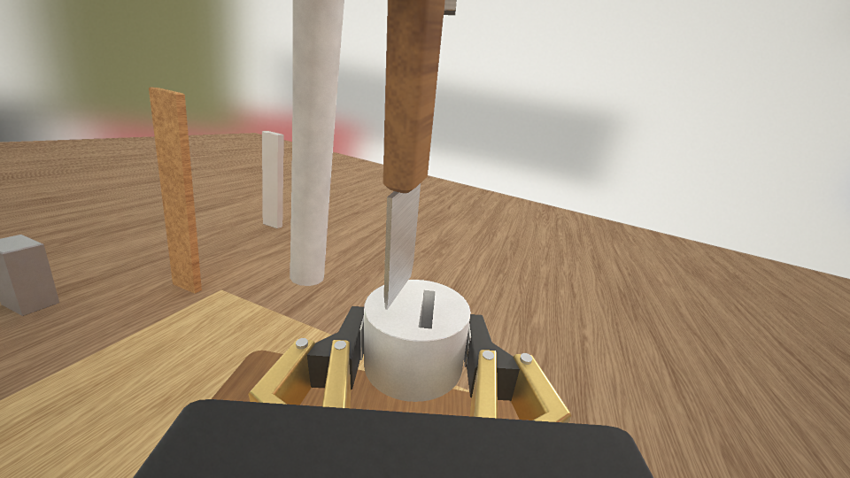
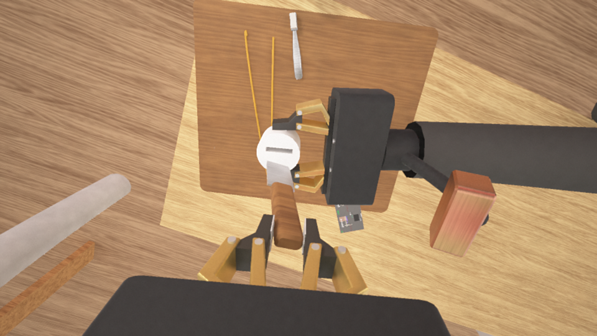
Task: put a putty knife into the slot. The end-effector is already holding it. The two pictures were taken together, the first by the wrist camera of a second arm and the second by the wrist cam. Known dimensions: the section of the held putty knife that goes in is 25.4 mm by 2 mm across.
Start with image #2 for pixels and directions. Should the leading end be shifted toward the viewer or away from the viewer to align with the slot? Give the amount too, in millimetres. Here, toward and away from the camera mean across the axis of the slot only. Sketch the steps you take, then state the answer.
Image #2: leading end at x=277, y=163, slot at x=279, y=150
Image #1: leading end at x=398, y=291, slot at x=427, y=307
Let g be the gap along the axis, d the offset away from image #2's camera, and s the offset to the right in image #2
s ≈ 2.0 mm
In image #2 it looks 14.4 mm out along the axis: 0.4 g + 0.91 d - 0.01 s = 14.4
In image #1 it looks 5.7 mm out along the axis: 0.83 g + 0.1 d - 0.55 s = 5.7
Solving: g = 6.6 mm, d = 12.9 mm
Answer: Toward, 12.9 mm
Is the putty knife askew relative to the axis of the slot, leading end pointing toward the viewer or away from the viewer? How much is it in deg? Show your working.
Leading end at x=277, y=163
50 mm back along its center line: x=281, y=187
If it were straight, that would be at x=271, y=188
The difference has a component of 2.7 px toward the viewer
At about 0.95 px/mm, that's 2.7 / 0.95 = 2.8 mm
Its rear end leans asin(2.8 / 50) = 3° that way, so its leading end points away from the viewer
Answer: Away, 3°
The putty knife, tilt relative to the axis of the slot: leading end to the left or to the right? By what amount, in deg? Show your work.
Leading end at x=277, y=163
50 mm back along its center line: x=281, y=187
If it were straight, that would be at x=271, y=188
The difference has a component of 8.9 px to the right
At about 1.13 px/mm, that's 8.9 / 1.13 = 7.9 mm
Its rear end leans asin(7.9 / 50) = 9° that way, so its leading end points to the left
Answer: Left, 9°
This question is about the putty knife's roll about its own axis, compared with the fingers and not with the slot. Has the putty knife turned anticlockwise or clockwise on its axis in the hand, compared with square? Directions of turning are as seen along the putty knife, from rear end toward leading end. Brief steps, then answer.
Across its leading end, its midline runs from x=266, y=160 to x=288, y=166
Square in the fingers, that would run from x=266, y=163 to x=288, y=164
So it's rolled about 16° clockwise
Answer: Clockwise
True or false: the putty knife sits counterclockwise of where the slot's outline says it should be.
False.
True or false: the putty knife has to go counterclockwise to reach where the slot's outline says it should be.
True.
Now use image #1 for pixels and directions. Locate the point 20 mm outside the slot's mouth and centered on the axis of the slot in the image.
x=431, y=267
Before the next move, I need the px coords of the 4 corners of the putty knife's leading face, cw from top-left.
x=409, y=275, x=410, y=276, x=387, y=309, x=385, y=309
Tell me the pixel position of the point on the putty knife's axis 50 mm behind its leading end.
x=405, y=185
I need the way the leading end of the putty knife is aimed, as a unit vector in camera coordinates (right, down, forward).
[-0.09, 0.84, 0.54]
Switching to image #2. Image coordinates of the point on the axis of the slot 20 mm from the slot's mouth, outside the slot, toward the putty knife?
x=277, y=158
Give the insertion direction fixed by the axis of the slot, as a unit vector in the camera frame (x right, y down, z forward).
[0.03, -0.46, 0.89]
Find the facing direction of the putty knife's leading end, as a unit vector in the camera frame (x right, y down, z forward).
[-0.14, -0.44, 0.89]
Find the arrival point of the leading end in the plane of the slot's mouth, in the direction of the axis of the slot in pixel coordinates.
x=278, y=161
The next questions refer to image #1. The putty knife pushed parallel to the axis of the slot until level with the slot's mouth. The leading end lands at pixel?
x=398, y=304
